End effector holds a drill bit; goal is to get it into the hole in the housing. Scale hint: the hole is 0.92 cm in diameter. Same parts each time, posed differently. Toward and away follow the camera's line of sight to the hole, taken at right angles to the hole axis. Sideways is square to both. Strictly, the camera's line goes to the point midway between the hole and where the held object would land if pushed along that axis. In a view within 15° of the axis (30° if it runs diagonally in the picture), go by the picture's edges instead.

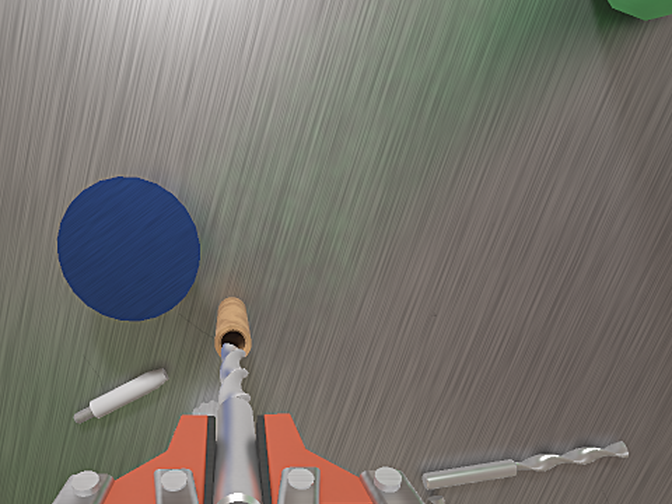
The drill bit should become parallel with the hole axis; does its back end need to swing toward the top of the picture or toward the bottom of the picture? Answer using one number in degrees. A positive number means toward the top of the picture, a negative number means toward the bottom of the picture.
0

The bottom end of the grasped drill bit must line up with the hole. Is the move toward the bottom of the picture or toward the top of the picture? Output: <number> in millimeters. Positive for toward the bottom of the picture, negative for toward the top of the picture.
0.0

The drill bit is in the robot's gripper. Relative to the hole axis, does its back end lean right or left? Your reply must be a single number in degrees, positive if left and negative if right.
0

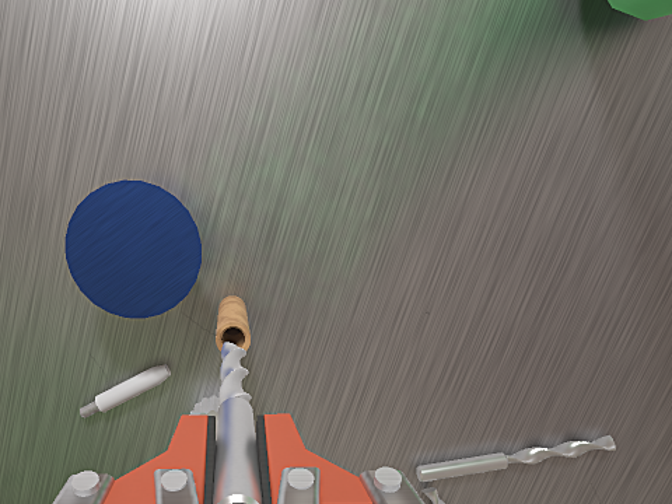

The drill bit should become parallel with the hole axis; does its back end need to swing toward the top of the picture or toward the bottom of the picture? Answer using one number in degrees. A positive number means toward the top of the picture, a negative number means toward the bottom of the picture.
0

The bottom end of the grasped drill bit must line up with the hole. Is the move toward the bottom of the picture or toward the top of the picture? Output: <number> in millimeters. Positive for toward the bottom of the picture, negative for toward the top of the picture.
1.4

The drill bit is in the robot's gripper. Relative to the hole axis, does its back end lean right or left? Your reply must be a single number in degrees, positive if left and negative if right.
0

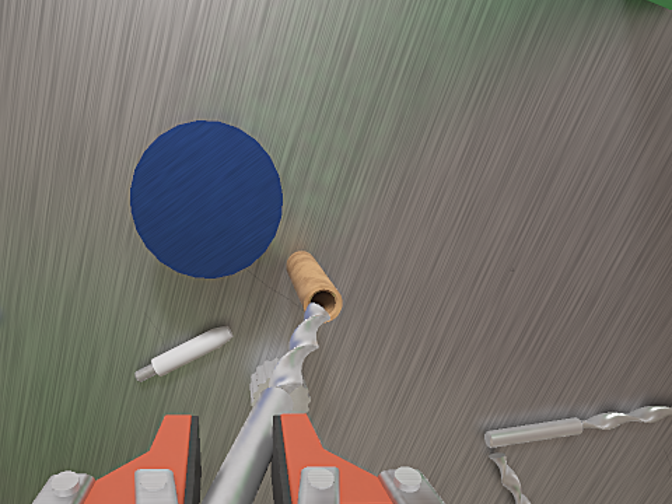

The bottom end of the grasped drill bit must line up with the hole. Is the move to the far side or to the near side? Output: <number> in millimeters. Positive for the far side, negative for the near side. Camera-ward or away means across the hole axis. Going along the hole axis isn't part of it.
1.8

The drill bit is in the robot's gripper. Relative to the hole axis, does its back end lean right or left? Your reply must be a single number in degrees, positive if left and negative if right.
19

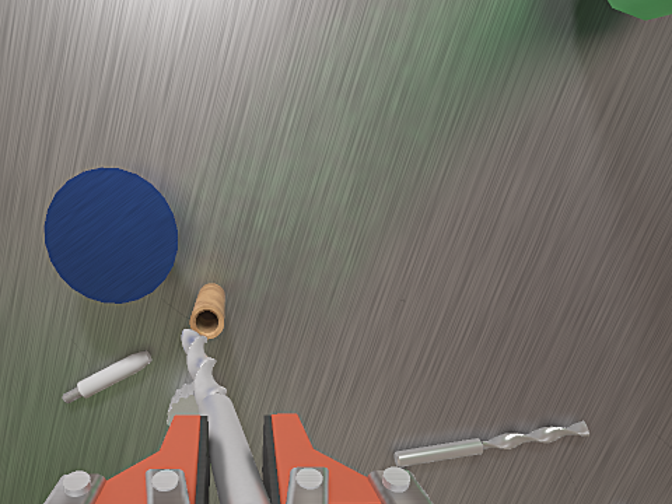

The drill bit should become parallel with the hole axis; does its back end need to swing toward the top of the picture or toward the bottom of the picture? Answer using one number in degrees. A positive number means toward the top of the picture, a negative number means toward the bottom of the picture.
4

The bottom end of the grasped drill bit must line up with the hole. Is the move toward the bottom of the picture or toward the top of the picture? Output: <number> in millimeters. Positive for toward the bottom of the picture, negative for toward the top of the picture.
1.4

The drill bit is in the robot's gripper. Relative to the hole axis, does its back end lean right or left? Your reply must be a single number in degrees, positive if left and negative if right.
-9

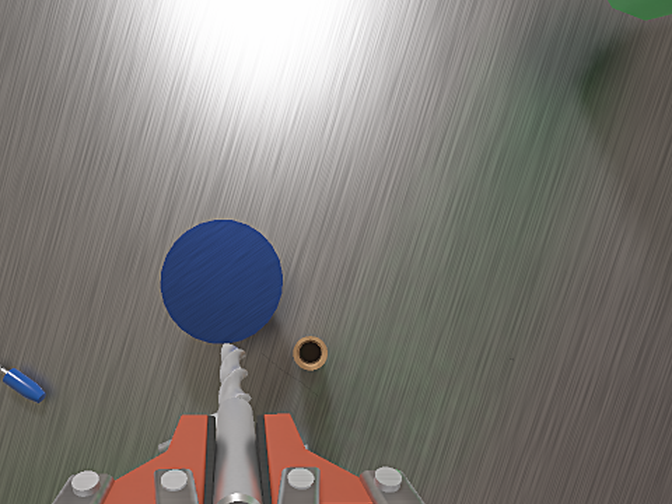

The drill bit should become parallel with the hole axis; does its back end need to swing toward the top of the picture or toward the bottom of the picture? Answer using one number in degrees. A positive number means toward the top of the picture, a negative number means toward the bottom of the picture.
15

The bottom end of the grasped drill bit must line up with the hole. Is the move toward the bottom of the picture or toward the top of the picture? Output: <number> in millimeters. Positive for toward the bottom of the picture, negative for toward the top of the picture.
1.0

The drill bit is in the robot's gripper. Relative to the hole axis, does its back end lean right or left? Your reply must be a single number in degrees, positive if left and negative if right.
-8

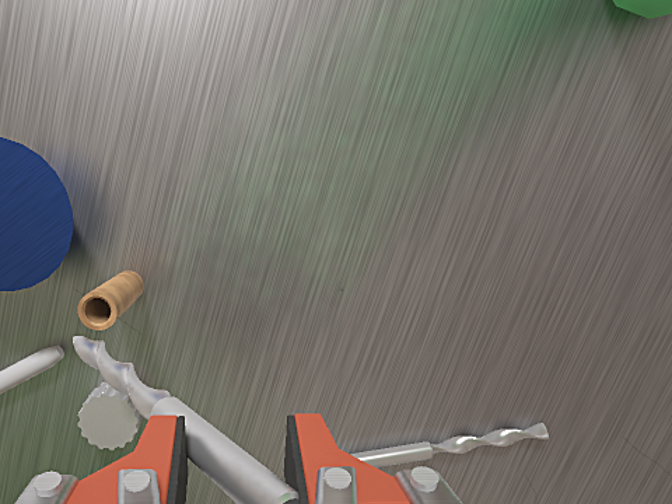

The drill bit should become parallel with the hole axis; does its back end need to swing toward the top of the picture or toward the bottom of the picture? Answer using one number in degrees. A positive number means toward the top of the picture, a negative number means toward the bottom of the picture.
5

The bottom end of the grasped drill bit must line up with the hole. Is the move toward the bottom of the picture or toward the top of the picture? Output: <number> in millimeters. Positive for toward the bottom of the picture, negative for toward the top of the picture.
-7.0

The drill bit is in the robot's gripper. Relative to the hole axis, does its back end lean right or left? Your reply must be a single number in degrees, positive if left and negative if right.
-33

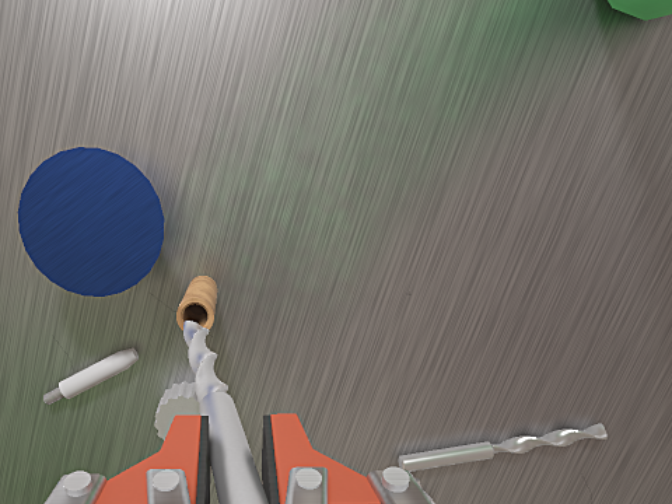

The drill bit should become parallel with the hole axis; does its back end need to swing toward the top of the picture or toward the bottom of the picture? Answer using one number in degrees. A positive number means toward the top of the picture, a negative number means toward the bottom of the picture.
6

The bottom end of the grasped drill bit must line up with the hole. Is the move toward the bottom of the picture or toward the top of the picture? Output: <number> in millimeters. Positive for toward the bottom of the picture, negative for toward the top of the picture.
-1.6

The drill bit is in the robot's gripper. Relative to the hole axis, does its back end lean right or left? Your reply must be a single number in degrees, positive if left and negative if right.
-9
